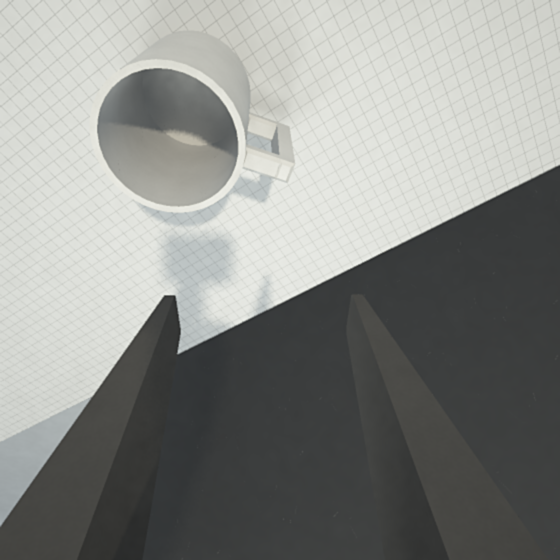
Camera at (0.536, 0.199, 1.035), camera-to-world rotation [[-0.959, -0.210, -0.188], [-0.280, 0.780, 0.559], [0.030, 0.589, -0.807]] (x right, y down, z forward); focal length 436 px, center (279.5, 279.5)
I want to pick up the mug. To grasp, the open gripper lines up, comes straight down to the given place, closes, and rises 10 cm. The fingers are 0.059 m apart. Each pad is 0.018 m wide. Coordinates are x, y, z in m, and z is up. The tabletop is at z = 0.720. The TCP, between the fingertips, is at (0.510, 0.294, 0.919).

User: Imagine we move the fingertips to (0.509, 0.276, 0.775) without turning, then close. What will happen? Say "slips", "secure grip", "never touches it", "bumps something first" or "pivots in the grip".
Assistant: secure grip

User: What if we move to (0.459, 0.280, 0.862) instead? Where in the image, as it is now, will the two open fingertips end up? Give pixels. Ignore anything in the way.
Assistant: (315, 229) and (443, 230)

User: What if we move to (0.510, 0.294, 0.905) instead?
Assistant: (184, 287) and (342, 287)
